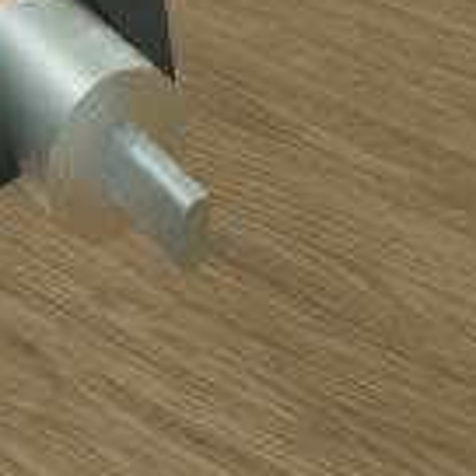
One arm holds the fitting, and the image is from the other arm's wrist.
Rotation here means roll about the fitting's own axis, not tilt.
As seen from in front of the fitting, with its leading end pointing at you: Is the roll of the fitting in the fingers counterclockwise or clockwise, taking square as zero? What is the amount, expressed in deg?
16 degrees clockwise

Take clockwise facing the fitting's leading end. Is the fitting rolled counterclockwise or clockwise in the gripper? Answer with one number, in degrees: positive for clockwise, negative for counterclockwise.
16

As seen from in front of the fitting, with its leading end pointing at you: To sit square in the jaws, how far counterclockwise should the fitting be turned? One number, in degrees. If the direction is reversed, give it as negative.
16
